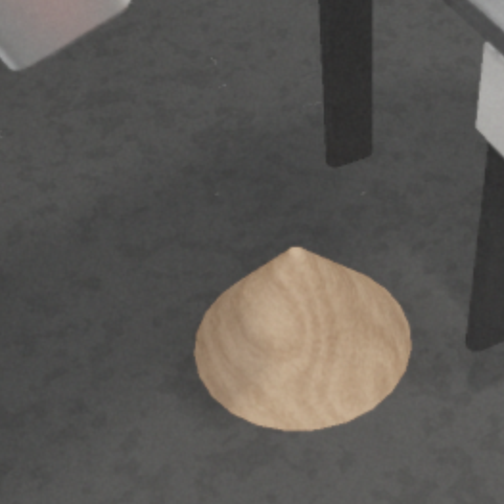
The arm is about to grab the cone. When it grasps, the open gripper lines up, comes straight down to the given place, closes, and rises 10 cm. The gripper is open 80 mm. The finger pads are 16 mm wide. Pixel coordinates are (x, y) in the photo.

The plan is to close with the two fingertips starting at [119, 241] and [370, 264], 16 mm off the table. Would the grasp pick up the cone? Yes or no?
No
